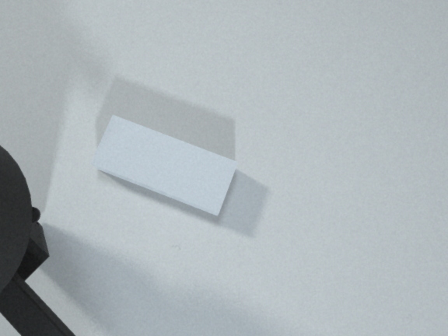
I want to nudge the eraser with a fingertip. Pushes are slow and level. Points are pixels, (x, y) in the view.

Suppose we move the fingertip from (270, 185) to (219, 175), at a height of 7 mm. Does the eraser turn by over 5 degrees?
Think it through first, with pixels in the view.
In the view, it goes mostly left.
The center of mass is at (165, 165).
The push's line passes through the center of mass.
Pushing left, through the center of mass, slides it with almost no turn.
Answer: No.
